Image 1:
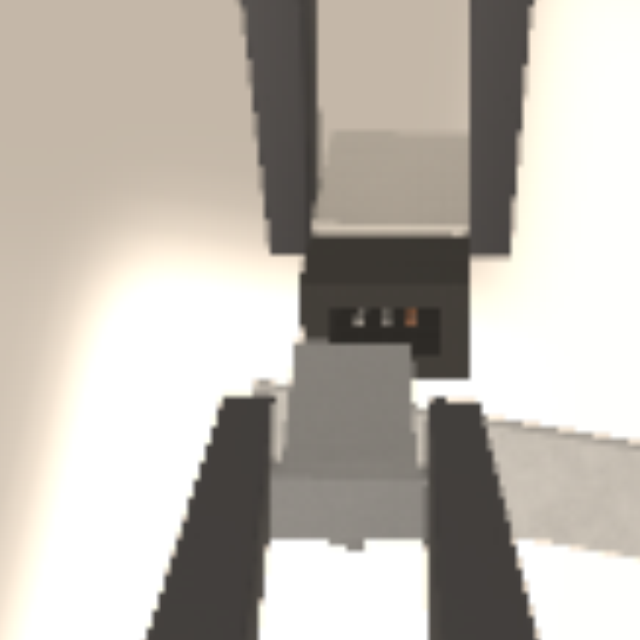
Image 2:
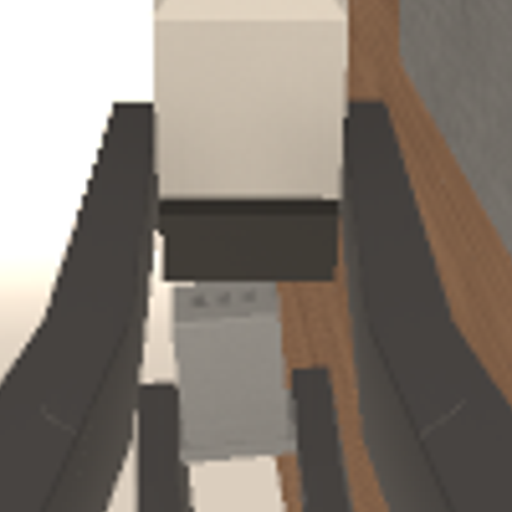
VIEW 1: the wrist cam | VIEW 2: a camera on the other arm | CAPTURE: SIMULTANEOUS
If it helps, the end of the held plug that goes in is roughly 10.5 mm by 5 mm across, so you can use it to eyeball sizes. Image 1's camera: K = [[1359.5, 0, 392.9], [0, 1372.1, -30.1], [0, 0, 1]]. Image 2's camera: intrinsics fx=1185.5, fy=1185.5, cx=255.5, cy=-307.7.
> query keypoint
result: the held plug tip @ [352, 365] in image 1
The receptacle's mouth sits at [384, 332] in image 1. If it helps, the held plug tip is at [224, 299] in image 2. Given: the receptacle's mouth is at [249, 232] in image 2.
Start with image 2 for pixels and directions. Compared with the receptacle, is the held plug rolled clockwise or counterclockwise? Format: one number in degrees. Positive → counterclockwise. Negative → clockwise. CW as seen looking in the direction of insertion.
-3
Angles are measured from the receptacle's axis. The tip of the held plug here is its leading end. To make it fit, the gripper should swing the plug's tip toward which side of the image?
Right
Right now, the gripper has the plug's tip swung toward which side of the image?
Left
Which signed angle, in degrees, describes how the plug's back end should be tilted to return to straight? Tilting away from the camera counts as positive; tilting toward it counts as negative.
+3°
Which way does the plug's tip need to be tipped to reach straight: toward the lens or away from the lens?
Toward the lens, by 3°.
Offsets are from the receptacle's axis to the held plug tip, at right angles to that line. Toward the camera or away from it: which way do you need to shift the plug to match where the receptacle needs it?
Away
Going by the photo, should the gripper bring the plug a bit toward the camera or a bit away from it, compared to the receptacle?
A bit away from the camera, 1.6 mm.
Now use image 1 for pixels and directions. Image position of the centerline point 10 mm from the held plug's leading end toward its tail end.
[350, 434]
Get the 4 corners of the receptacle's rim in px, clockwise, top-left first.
[327, 307], [440, 309], [441, 356], [329, 354]
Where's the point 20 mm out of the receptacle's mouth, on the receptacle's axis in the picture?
[368, 478]
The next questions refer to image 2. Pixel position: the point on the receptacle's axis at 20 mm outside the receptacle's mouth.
[248, 366]
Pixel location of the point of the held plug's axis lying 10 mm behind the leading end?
[231, 370]
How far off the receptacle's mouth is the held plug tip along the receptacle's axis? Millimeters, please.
7.4 mm
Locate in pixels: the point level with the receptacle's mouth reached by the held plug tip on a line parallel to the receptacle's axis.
[224, 246]
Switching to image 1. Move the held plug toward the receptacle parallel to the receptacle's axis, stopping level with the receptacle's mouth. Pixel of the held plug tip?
[359, 317]
